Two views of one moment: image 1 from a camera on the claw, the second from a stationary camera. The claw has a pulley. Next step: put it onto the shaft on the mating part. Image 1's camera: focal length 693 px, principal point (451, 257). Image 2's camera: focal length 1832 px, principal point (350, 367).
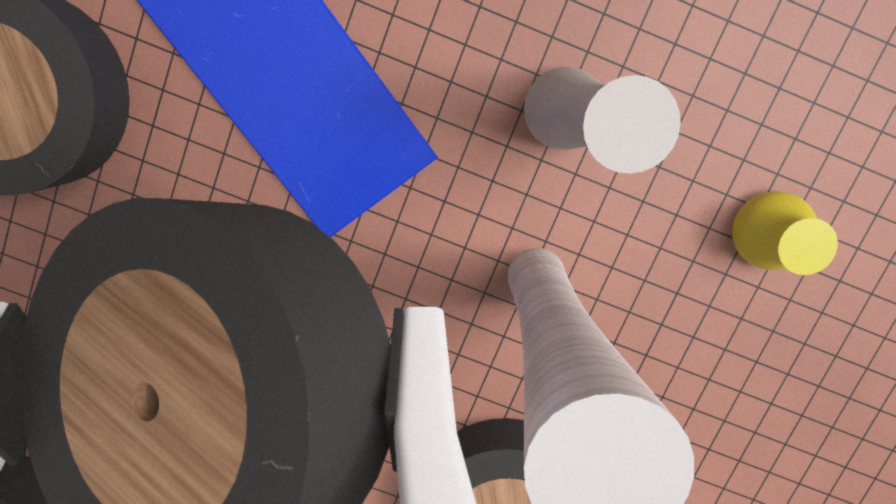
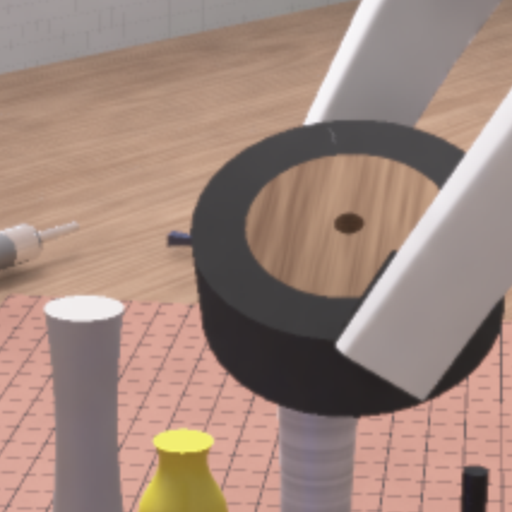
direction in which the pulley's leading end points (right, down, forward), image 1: [0.44, -0.02, 0.90]
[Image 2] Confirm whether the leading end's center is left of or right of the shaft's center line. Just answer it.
left
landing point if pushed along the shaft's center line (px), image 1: (296, 314)
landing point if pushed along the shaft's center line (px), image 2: (347, 460)
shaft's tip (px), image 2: (475, 470)
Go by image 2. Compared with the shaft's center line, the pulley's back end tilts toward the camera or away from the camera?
toward
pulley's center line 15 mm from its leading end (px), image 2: (349, 238)
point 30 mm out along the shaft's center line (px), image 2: (486, 297)
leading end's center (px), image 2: (352, 305)
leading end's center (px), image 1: (252, 375)
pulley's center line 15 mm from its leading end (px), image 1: (167, 396)
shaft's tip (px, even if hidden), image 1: (256, 412)
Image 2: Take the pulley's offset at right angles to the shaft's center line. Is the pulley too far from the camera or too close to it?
Too far from the camera, by 1.5 mm.
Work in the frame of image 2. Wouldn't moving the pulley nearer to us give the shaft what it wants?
Yes
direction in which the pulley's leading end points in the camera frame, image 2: [0.03, 0.67, 0.74]
